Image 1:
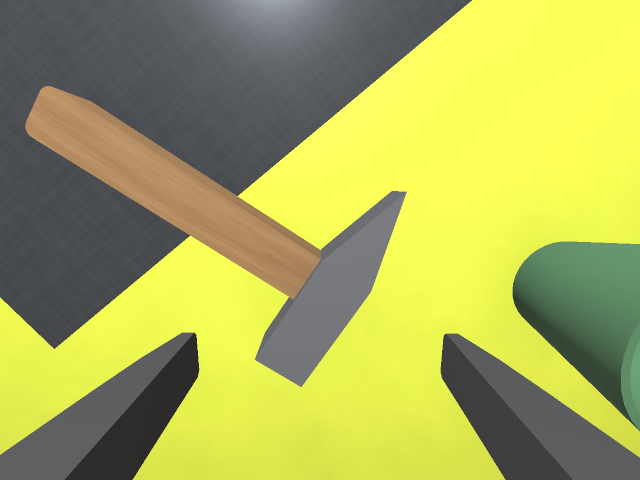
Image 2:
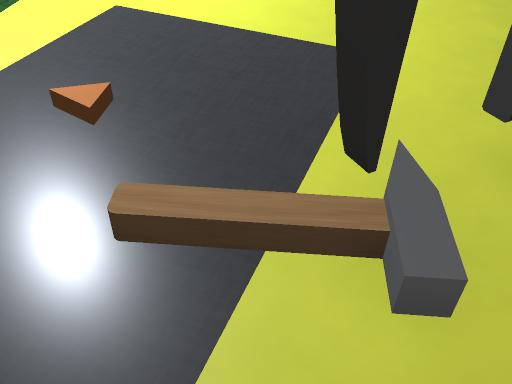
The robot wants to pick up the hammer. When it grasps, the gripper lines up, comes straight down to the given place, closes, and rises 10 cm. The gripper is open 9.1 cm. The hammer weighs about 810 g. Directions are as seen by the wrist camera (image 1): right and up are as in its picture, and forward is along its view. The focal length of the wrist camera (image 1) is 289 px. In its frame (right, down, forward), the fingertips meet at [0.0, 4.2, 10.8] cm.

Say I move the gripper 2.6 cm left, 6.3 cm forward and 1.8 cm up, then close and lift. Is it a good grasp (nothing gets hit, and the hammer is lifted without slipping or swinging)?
No

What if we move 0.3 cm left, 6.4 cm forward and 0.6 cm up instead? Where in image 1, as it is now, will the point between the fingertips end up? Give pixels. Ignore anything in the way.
[314, 300]

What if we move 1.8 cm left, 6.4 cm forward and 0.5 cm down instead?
[290, 319]

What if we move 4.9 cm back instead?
[319, 448]

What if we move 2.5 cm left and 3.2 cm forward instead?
[267, 327]
